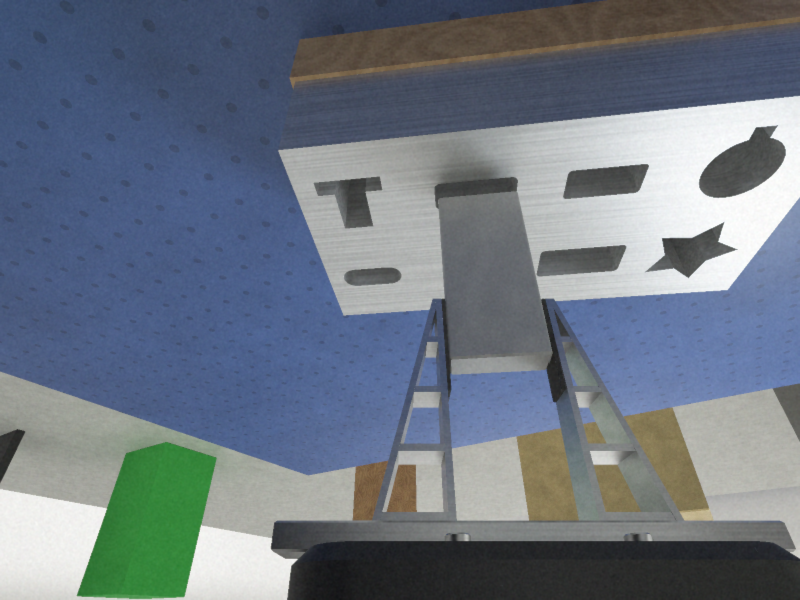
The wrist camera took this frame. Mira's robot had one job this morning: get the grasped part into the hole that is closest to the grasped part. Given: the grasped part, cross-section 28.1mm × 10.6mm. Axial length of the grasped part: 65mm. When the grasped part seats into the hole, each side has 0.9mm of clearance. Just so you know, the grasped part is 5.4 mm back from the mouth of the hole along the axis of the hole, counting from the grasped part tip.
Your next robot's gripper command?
It's lined up and straight, so slide it straight in.

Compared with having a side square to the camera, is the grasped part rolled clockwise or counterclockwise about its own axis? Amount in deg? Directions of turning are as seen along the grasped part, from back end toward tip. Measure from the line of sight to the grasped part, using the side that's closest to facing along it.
6.8 degrees clockwise

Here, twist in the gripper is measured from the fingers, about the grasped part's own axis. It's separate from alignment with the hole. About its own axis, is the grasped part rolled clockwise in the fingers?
no
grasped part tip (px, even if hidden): (477, 204)
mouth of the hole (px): (475, 193)
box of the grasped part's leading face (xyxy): [439, 191, 516, 217]
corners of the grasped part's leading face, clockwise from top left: (439, 198), (516, 191), (513, 211), (440, 217)
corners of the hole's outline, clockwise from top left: (433, 184), (518, 176), (515, 202), (435, 209)
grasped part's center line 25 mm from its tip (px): (484, 257)
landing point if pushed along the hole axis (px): (475, 194)
